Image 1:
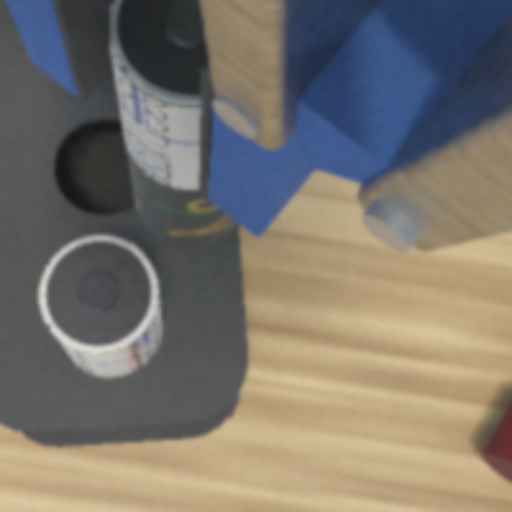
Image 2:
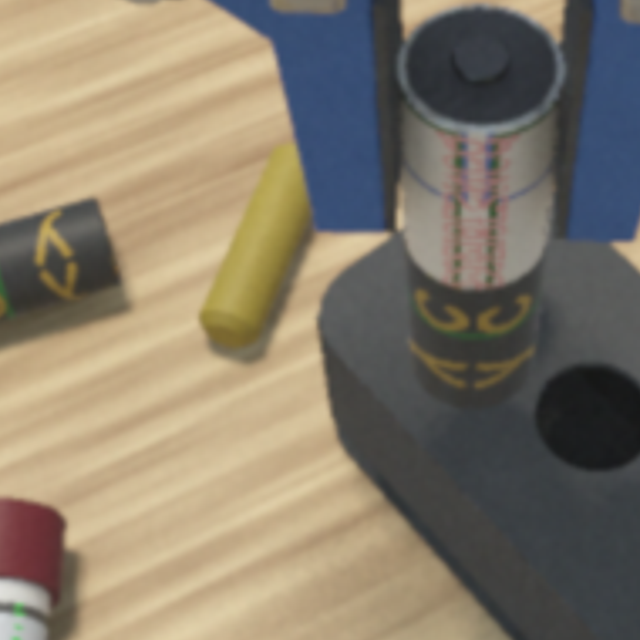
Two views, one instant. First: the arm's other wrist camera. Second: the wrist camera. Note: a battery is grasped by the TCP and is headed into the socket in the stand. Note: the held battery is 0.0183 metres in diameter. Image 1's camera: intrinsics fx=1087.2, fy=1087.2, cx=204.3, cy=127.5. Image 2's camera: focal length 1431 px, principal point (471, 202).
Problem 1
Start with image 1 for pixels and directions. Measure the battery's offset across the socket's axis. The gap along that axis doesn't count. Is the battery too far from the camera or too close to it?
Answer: Too close to the camera, by 13.7 mm.
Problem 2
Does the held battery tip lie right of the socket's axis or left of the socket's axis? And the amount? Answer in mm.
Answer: right, 14.2 mm
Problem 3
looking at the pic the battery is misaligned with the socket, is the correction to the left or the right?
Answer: to the left
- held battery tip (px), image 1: (190, 194)
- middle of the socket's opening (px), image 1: (104, 165)
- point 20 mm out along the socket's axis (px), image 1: (96, 128)
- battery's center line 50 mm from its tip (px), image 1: (191, 77)
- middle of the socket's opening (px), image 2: (595, 415)
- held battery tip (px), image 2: (471, 353)
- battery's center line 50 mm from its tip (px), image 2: (478, 147)
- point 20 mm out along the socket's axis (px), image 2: (606, 354)
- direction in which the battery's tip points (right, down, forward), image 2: [-0.02, 0.57, 0.82]
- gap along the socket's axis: 20.7 mm
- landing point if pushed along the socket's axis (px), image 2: (469, 416)
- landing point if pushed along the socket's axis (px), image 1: (190, 226)
